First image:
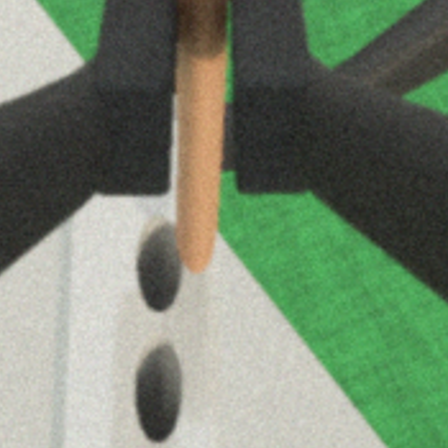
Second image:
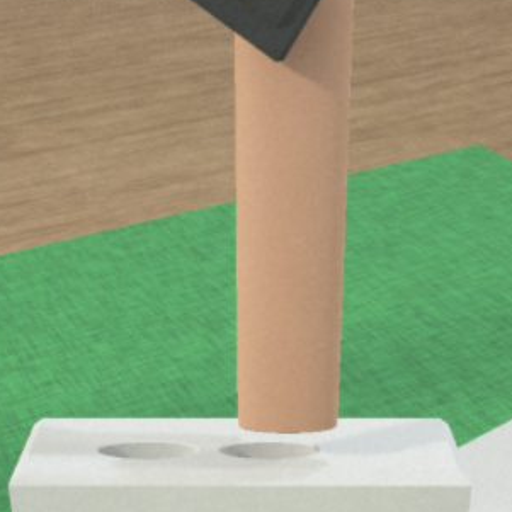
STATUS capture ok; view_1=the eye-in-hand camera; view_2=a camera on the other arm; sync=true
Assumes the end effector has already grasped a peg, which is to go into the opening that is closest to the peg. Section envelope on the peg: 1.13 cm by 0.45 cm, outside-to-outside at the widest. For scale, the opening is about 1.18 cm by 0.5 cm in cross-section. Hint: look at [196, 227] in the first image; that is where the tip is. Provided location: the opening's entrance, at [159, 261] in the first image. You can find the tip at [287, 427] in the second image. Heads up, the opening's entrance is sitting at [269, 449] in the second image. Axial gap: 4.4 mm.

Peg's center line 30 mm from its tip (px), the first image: [201, 75]
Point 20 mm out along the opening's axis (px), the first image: [168, 170]
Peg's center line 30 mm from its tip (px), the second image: [291, 143]
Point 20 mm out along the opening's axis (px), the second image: [271, 280]
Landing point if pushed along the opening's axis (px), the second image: [286, 463]
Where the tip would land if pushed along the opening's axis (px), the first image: [193, 246]
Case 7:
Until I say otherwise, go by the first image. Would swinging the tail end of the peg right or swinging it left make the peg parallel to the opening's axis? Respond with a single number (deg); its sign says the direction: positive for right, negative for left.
3
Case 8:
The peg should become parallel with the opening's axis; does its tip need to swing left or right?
Left
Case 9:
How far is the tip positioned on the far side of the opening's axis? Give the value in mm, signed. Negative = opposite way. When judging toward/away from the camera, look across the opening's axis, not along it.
2
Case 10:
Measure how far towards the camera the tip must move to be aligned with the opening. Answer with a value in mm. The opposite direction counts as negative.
2
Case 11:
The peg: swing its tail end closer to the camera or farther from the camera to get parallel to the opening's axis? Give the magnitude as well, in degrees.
0 degrees
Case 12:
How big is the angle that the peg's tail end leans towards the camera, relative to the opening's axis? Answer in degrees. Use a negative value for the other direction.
0
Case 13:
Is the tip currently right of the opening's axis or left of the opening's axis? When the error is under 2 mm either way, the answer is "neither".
Right
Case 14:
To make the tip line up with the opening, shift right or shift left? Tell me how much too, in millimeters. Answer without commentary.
Left, 4 mm
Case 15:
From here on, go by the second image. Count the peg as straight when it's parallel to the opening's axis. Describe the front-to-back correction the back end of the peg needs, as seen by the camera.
Leaning toward the camera
